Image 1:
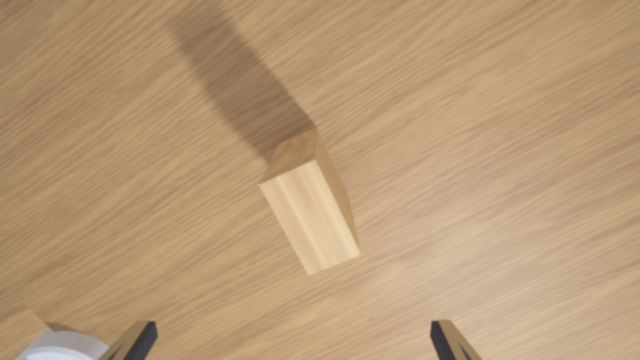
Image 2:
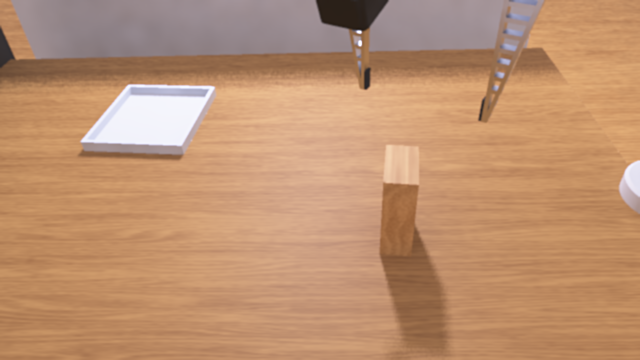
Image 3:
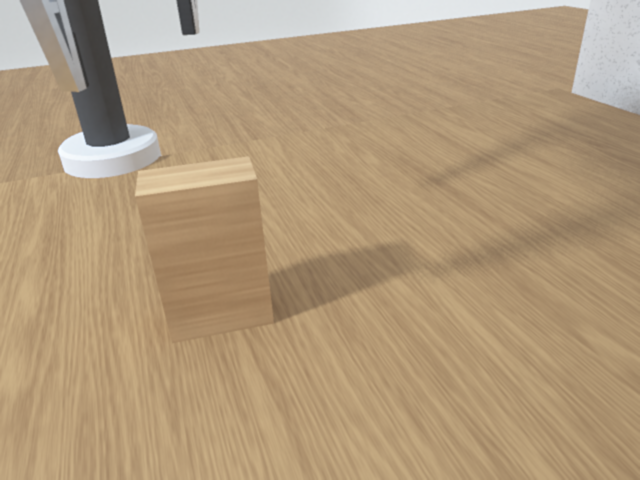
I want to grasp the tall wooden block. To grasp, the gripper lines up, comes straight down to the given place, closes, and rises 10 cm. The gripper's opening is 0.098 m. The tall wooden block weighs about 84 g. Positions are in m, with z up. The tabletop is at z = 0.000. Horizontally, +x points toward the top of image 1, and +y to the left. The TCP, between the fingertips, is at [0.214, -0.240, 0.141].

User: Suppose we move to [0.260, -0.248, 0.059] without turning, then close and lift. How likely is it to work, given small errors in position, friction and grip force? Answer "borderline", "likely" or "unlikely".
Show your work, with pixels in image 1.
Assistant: Open fingertips: [226, 149] and [408, 149]
Their height above the table: 0.059 m
Way in: clear.
The fingers overlap it by 0.028 m from their tips.
They meet a corner or a slope.
That's too steep for friction to hold.
Answer: unlikely

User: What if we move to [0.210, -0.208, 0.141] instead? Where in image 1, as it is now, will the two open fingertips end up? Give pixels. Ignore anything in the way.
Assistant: [70, 338] and [339, 338]

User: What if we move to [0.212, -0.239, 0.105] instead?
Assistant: [190, 275] and [403, 275]

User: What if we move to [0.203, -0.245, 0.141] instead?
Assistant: [174, 352] and [439, 352]

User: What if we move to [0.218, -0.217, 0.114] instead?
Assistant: [129, 276] and [358, 275]

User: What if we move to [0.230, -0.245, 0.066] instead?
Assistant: [222, 207] and [401, 206]

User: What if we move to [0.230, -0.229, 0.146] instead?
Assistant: [110, 301] and [405, 300]
